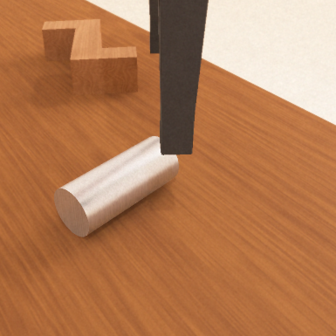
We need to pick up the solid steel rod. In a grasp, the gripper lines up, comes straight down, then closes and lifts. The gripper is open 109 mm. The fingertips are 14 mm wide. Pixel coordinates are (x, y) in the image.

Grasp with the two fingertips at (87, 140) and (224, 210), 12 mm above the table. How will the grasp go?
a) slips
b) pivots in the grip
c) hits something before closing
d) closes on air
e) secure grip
e
